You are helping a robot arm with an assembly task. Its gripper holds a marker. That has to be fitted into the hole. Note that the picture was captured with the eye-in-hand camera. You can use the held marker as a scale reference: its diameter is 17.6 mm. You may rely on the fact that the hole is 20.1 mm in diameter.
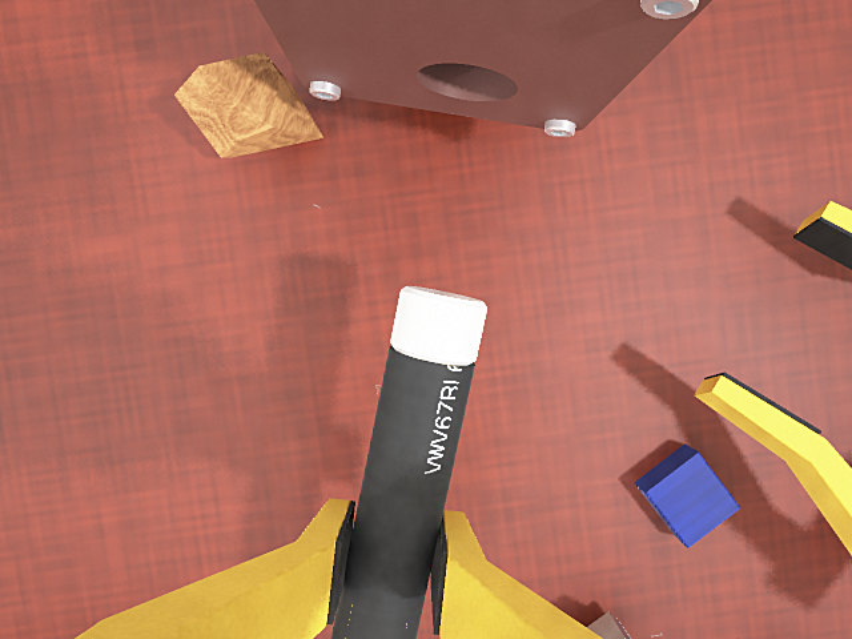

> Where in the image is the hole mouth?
(467, 83)

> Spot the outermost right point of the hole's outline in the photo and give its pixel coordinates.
(517, 91)

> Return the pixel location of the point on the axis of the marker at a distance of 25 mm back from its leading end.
(420, 414)

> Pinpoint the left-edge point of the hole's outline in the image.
(416, 76)

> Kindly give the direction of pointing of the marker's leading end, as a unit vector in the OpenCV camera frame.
[0.20, -0.97, -0.09]

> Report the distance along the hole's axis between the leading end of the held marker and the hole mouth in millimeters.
41 mm

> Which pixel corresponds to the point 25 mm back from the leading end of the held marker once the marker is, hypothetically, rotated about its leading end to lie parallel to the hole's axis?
(426, 417)

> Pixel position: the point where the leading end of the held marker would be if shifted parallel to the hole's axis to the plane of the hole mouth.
(477, 85)

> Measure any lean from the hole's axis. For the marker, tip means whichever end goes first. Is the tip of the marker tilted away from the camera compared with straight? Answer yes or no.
no

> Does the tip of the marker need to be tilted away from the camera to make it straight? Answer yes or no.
yes

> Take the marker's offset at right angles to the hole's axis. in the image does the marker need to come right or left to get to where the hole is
left

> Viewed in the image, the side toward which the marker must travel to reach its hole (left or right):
Left

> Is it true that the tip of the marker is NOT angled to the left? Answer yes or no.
yes

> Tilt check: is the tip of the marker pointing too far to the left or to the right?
right
